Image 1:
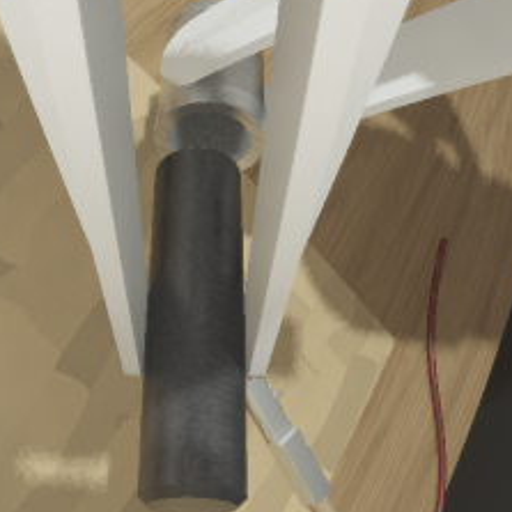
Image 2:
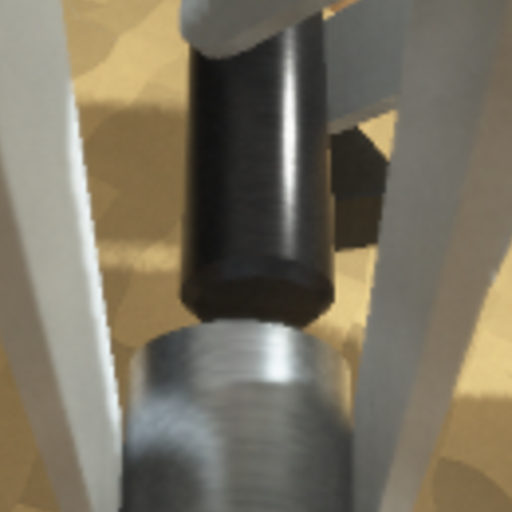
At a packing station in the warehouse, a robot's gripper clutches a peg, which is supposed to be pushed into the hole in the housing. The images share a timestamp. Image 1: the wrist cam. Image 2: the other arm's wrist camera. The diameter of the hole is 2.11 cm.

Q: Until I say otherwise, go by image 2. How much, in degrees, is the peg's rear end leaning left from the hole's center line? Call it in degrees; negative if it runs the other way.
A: +0.7

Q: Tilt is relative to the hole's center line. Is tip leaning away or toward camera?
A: away

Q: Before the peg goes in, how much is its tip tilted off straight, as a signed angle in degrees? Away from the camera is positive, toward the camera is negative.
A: +2.5°
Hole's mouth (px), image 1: (209, 141)
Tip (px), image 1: (198, 170)
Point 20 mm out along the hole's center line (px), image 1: (206, 203)
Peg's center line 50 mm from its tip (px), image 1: (194, 358)
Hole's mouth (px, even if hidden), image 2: (238, 377)
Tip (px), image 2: (257, 308)
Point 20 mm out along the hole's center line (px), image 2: (241, 246)
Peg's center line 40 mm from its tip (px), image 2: (256, 76)
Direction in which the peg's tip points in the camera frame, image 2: [-0.01, 0.96, -0.28]
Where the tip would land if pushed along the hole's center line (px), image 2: (256, 381)
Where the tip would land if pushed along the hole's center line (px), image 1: (200, 138)

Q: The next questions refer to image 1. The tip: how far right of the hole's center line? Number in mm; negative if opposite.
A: -2

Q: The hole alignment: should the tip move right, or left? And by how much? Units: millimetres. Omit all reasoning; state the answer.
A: Right, 2 mm
